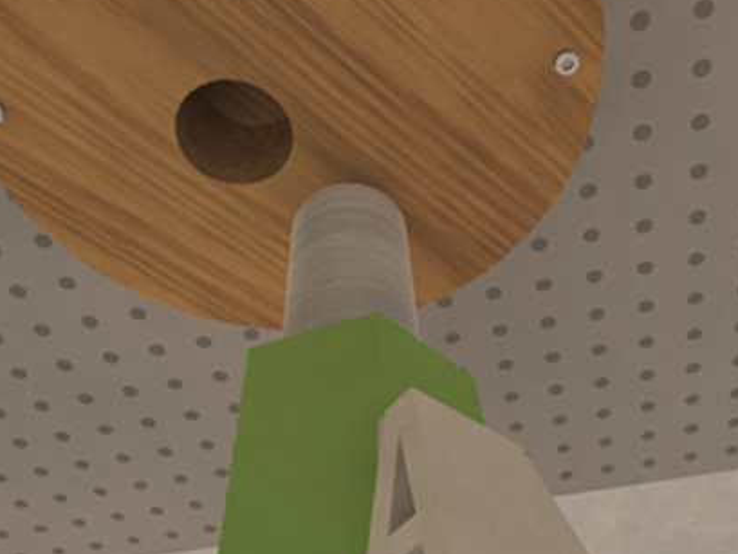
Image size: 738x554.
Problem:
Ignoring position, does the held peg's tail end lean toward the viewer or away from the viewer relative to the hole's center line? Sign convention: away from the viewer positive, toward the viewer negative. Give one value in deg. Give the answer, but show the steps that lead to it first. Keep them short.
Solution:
Tip at (349, 234)
50 mm back along its center line: (352, 395)
If it were straight, that would be at (340, 408)
The difference has a component of 14.5 px toward the viewer
At about 4.42 px/mm, that's 14.5 / 4.42 = 3.3 mm
Its tail end leans asin(3.3 / 50) = 4° that way, so its tip points away from the viewer
So: -4

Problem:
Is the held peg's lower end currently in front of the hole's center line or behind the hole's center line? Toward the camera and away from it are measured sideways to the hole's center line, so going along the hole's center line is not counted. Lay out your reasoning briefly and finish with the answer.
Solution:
Tip at (349, 234), hole at (234, 134)
Gap along the axis ≈ 12.2 mm
Pushed straight in, it lands at (351, 203)
Its miss has a component of 46.2 px away from the viewer
Scale that way ≈ 4.05 px/mm
Offset = 46.2 / 4.05 = 11.4 mm
So: behind

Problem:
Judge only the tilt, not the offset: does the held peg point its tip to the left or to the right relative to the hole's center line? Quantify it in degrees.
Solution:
left, 2°
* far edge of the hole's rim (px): (228, 183)
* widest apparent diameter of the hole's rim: 121 px
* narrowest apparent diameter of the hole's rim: 102 px
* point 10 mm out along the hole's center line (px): (227, 158)
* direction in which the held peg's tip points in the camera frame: [-0.09, -0.57, 0.82]
